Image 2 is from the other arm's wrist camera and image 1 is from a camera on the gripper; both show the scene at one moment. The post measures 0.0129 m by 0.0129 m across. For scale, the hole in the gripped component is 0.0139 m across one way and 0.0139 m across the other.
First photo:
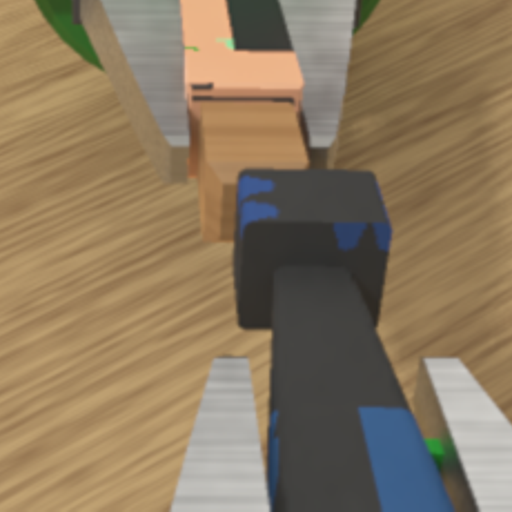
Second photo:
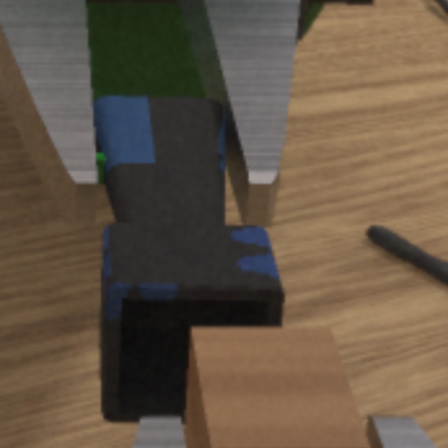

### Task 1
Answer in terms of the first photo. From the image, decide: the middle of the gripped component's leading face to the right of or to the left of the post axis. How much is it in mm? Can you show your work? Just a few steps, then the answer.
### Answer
Leading end at x=301, y=221, post at x=256, y=212
Gap along the axis ≈ 1.3 mm
Pushed straight on, it lands at x=300, y=215
Its miss has a component of 42.9 px right
Scale that way ≈ 7.86 px/mm
Offset = 42.9 / 7.86 = 5.5 mm
Answer: right, 5.5 mm
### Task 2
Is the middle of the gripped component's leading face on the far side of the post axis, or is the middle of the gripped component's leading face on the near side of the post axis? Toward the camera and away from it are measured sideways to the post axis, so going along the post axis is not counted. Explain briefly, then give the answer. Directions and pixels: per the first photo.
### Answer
The first photo: leading end at x=301, y=221, post at x=256, y=212
The second photo: leading end at x=191, y=358, post at x=252, y=366
Let g be the gap along the axis, d the offset away from the first photo's camera, and s the offset to the right in the first photo
s ≈ 5.5 mm
In the first photo it looks 1.9 mm out along the axis: 0.63 g + 0.78 d - 0.03 s = 1.9
In the second photo it looks 1.7 mm out along the axis: 0.7 g - 0.63 d + 0.32 s = 1.7
Solving: g = 1.3 mm, d = 1.6 mm
Answer: far side
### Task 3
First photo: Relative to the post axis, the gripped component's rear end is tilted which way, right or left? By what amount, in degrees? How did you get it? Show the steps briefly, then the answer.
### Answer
Leading end at x=301, y=221
30 mm back along its center line: x=341, y=427
If it were straight, that would be at x=347, y=420
The difference has a component of 8.0 px left
At about 10.2 px/mm, that's 8.0 / 10.2 = 0.8 mm
Its rear end leans asin(0.8 / 30) = 2° that way, so its leading end points right
Answer: left, 2°
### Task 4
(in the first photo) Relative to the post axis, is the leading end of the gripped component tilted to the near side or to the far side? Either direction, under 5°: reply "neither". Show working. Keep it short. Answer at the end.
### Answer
If it were straight, the gripped component would be seen about 40° from end-on
It's seen about 42° from end-on
Its rear end leans 42 - 40 = 2° to the far side, so its leading end points to the near side
Answer: neither
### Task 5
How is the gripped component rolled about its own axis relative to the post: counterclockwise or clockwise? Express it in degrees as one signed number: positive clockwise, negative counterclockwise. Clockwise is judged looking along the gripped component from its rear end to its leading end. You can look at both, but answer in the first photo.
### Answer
-1
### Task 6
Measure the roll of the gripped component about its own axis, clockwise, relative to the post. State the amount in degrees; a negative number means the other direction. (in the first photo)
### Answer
-1
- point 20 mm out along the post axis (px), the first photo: x=275, y=330
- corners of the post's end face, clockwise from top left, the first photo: x=222, y=183, x=293, y=184, x=288, y=240, x=219, y=240
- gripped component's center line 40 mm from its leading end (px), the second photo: x=159, y=141
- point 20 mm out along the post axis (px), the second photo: x=222, y=234
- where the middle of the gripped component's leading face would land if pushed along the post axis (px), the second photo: x=192, y=368
